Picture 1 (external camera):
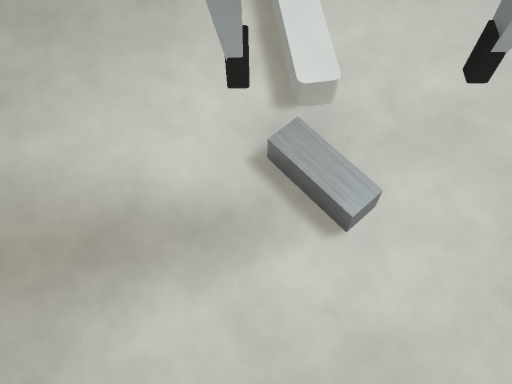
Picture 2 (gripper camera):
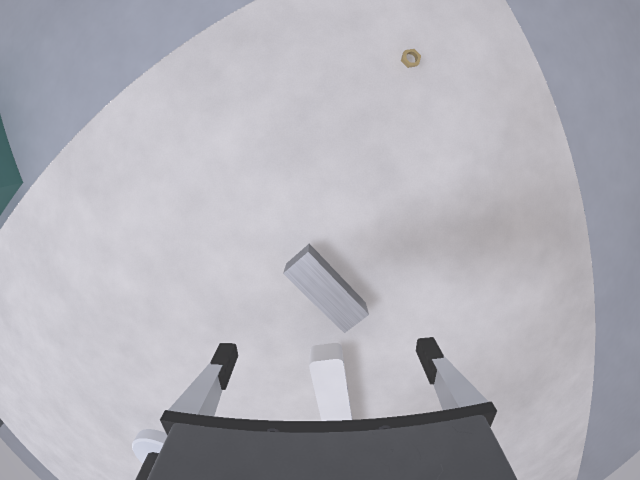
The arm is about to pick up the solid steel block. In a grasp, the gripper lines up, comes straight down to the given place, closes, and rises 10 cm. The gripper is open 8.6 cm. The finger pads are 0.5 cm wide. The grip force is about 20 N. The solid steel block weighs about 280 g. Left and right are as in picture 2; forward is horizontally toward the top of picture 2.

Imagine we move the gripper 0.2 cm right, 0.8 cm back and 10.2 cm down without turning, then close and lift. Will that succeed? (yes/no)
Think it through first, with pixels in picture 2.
Open fingertips: [272, 282] and [382, 279]
Their height above the table: 0.8 cm
Way in: clear.
The fingers overlap it by 1.3 cm from their tips.
Width at the pads: 3.4 cm
Once gripped, the pads press on it about 15° from head-on.
Weight: about 280 g
Center of mass: [327, 289], 0.7 cm horizontally from the middle of where it's gripped
The pads can hold that.
Answer: yes

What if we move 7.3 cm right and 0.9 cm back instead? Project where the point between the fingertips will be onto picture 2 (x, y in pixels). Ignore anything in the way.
[466, 356]

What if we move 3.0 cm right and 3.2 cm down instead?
[378, 316]

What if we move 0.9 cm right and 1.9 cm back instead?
[343, 379]

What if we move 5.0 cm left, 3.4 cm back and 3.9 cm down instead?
[246, 354]

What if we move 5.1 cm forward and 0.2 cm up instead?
[328, 248]

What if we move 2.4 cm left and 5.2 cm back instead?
[282, 422]

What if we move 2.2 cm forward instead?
[327, 309]

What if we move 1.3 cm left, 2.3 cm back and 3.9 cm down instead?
[304, 344]
